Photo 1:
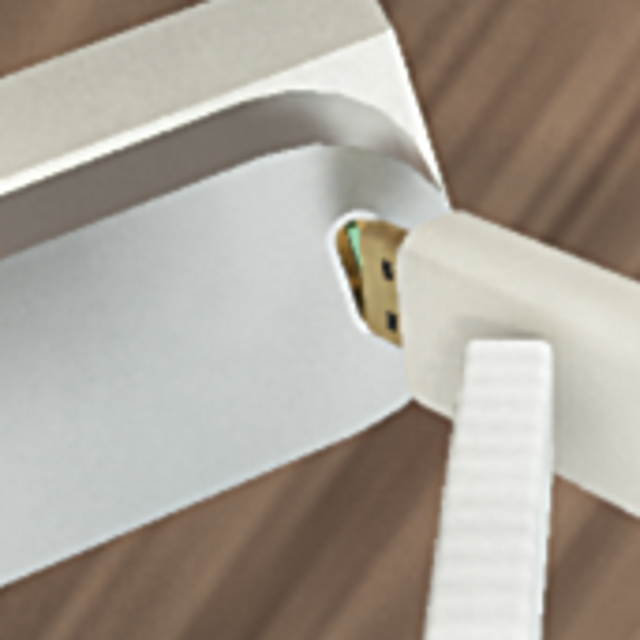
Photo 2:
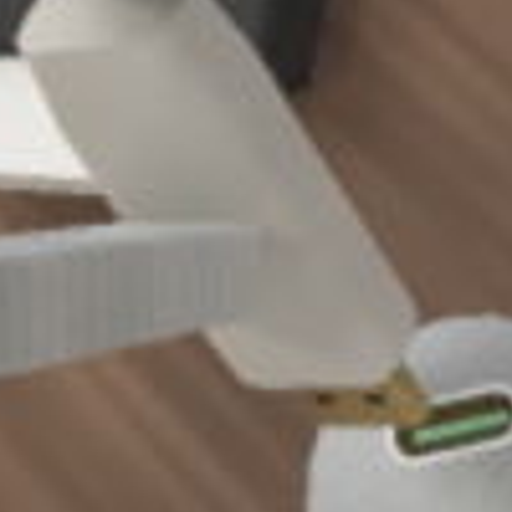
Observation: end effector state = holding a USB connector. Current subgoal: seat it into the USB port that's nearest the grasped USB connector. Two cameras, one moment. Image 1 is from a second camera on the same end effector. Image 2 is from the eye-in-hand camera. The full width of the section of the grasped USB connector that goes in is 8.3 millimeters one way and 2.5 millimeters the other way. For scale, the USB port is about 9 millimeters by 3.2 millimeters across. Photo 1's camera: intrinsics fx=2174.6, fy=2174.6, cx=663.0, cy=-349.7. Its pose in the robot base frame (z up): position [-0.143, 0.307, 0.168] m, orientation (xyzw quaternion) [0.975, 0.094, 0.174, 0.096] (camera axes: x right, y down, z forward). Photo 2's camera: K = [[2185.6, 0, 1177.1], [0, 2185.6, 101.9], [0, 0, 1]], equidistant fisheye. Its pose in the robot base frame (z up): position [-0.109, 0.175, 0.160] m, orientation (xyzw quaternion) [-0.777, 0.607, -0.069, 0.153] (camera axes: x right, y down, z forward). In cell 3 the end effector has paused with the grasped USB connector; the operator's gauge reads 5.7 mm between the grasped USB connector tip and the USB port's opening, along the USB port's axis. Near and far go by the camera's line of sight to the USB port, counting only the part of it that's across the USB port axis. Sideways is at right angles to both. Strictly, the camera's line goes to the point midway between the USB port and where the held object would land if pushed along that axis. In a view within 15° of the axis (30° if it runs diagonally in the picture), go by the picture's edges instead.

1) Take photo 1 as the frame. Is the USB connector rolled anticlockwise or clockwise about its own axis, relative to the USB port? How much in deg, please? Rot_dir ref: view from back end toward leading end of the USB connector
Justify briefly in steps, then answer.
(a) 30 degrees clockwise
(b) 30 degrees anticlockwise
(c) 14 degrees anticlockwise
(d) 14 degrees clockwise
Across its leading end, its midline runs from (370, 218) to (380, 332)
Matched to the USB port, that would run from (358, 225) to (392, 325)
So it's rolled about 14° clockwise
Answer: d
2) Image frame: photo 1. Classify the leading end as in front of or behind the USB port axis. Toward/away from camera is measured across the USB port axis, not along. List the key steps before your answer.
Photo 1: leading end at (375, 276), USB port at (368, 272)
Photo 2: leading end at (377, 414), USB port at (455, 424)
Let g be the gap along the axis, d the offset away from photo 1's camera, and s the offset to the right in photo 1
s ≈ 0.4 mm
In photo 1 it looks 0.4 mm out along the axis: 0.51 g + 0.86 d = 0.4
In photo 2 it looks 4.7 mm out along the axis: 0.43 g - 0.7 d + 0.57 s = 4.7
Solving: g = 5.7 mm, d = -2.9 mm
Answer: in front
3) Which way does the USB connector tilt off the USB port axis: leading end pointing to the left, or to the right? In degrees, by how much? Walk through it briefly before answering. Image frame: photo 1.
Leading end at (375, 276)
20 mm back along its center line: (567, 364)
If it were straight, that would be at (442, 438)
The difference has a component of 144.8 px to the right
At about 16.89 px/mm, that's 144.8 / 16.89 = 8.6 mm
Its back end leans asin(8.6 / 20) = 25° that way, so its leading end points to the left
Answer: 25 degrees left
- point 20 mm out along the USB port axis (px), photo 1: (431, 428)
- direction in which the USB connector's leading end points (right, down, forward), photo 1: [-0.68, -0.06, 0.73]
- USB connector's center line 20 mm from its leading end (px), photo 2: (232, 206)
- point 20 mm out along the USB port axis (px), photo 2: (321, 358)
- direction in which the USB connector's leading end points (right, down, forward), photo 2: [0.17, 0.68, 0.71]
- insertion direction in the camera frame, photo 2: [0.08, 0.32, 0.94]
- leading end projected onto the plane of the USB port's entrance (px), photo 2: (413, 431)
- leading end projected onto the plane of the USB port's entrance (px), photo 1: (359, 236)
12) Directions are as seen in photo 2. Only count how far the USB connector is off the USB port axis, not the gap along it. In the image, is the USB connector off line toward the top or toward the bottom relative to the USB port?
Toward the bottom
